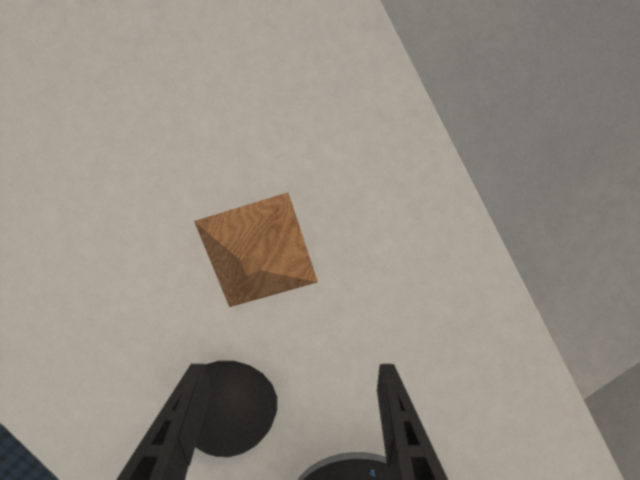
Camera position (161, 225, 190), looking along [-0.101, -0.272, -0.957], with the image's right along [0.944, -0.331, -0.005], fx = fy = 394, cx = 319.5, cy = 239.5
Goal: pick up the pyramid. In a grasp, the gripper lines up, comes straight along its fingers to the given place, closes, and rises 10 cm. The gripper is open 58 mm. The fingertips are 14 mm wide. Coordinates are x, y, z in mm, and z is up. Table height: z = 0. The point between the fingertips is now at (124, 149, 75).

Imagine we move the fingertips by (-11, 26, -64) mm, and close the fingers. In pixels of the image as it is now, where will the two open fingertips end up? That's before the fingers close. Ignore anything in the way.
(201, 256) and (321, 256)

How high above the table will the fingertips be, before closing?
10 mm

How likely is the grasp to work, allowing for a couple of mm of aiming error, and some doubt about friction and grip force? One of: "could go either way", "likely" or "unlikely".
unlikely

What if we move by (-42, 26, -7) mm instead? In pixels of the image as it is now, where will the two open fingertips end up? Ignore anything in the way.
(75, 337) and (239, 337)

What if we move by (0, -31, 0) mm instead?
(243, 446) and (403, 447)

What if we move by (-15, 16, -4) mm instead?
(152, 346) and (320, 346)

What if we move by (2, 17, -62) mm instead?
(233, 267) and (353, 267)
